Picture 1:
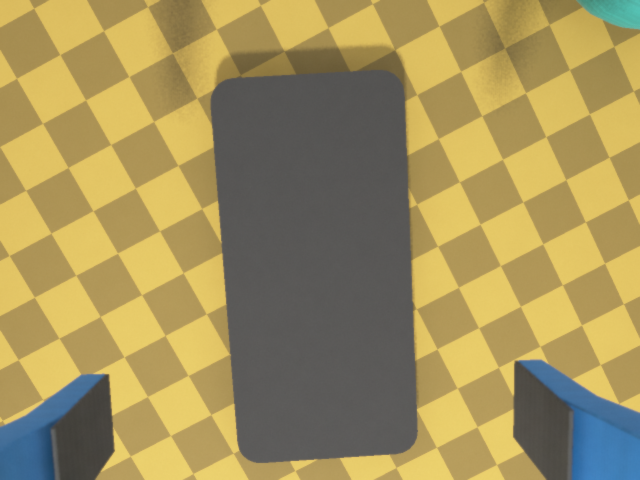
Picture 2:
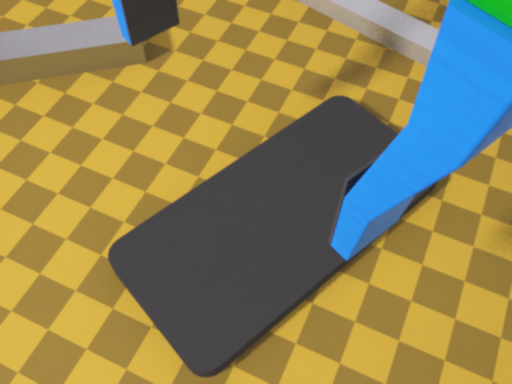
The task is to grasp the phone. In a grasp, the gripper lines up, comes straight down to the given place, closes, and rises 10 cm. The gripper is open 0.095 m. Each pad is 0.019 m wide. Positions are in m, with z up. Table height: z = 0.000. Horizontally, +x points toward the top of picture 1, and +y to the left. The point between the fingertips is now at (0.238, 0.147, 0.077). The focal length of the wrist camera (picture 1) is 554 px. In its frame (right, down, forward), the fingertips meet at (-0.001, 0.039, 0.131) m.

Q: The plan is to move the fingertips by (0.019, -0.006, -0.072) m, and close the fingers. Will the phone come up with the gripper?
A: Yes

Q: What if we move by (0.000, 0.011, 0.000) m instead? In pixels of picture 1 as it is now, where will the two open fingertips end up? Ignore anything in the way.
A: (65, 415) and (468, 401)

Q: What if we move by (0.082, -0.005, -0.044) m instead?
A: (169, 85) and (486, 78)

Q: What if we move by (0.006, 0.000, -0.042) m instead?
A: (158, 336) and (464, 327)

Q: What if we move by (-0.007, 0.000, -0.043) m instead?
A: (161, 377) and (462, 367)
